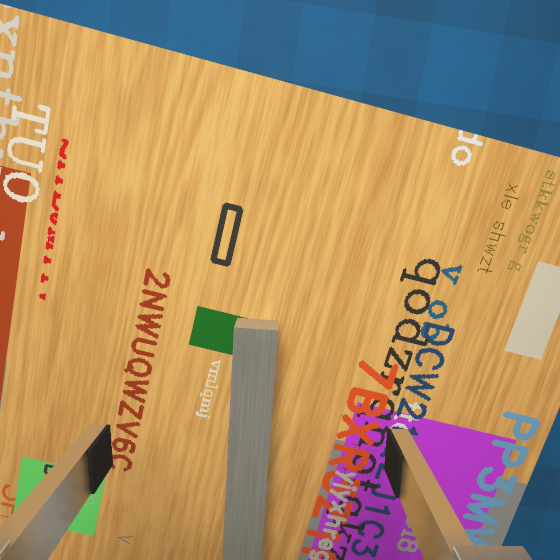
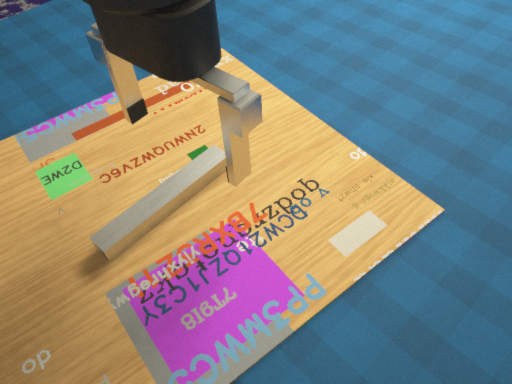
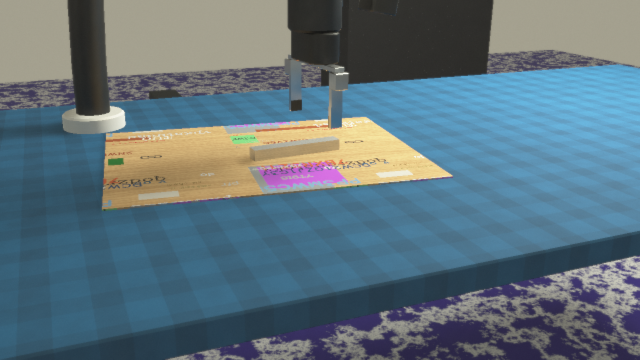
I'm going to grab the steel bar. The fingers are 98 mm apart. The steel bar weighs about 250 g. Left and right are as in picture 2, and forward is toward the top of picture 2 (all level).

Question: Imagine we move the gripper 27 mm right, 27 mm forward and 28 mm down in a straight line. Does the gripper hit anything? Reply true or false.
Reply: false
